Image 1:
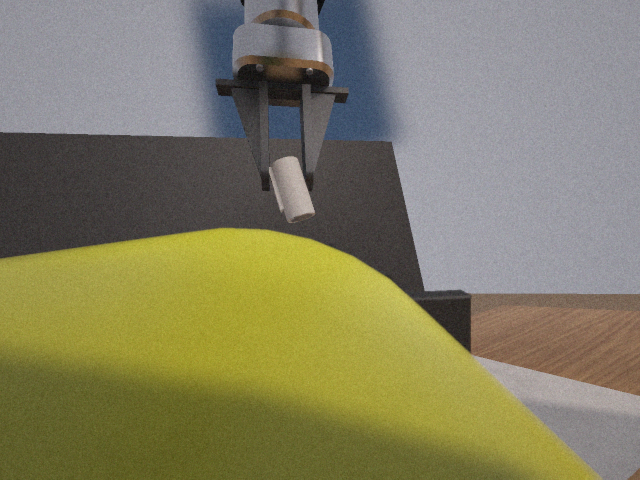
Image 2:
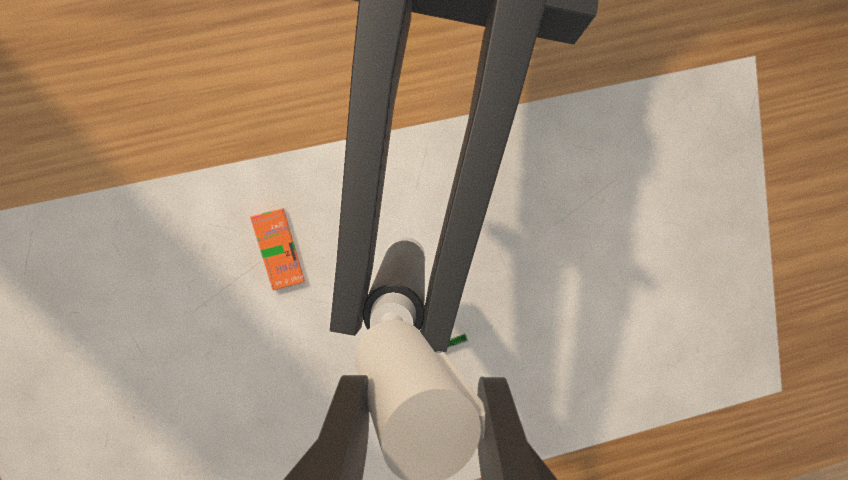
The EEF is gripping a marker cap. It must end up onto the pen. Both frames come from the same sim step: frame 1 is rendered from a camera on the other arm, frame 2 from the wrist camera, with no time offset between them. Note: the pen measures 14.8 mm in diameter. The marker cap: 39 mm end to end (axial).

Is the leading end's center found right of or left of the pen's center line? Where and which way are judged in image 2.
Right
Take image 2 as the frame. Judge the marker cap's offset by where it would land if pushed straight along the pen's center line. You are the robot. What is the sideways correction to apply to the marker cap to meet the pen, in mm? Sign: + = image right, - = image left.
-2 mm
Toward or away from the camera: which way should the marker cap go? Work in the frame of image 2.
Toward the camera
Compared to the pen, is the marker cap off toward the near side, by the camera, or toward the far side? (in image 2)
Toward the far side, 1 mm.
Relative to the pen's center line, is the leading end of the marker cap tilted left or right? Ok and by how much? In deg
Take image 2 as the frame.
Left, 15.1°
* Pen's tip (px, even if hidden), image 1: (304, 240)
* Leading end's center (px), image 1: (301, 218)
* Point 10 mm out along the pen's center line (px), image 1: (304, 225)
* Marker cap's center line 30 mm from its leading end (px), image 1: (288, 176)
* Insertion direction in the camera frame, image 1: [0.05, 0.99, -0.14]
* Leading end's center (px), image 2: (391, 354)
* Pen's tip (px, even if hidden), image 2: (390, 330)
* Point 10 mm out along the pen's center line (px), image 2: (387, 343)
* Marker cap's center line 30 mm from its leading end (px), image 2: (419, 412)
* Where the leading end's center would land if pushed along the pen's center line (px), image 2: (394, 333)
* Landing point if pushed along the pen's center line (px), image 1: (302, 241)
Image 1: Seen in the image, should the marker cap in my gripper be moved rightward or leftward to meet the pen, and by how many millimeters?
Rightward, 1 mm
